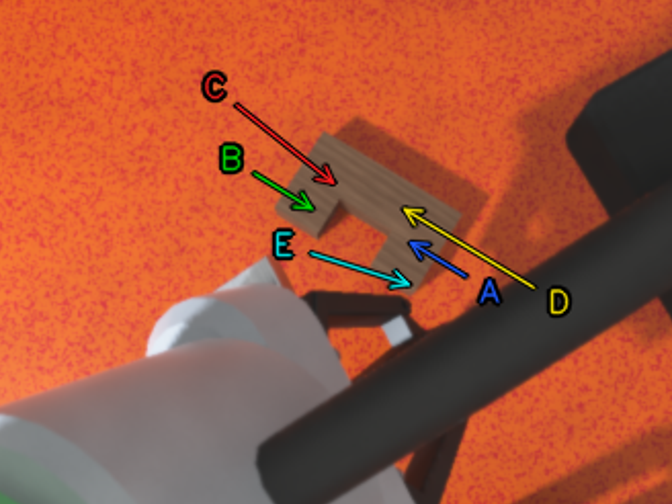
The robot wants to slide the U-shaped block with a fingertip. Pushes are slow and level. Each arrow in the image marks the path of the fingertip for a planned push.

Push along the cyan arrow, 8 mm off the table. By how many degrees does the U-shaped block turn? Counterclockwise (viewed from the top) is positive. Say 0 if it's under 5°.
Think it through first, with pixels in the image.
The push goes from (311, 253) to (408, 284).
In the image, it goes mostly right.
The center of mass is at (369, 210).
The push's line passes below the center of mass.
Pushing right, below the center of mass, turns it counterclockwise.
Answer: 24
